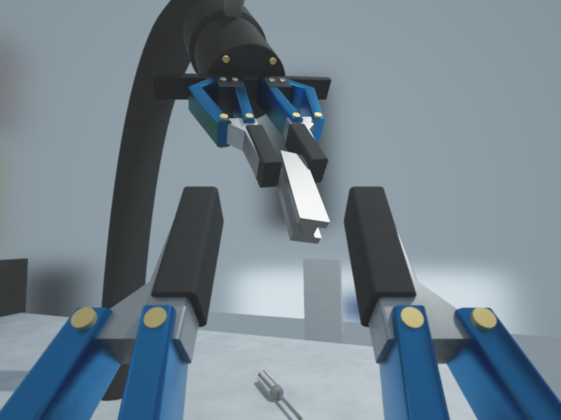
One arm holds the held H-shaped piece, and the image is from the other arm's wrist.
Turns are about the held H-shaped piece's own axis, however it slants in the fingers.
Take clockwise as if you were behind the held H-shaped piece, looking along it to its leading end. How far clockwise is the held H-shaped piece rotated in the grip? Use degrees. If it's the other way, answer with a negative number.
-10.5
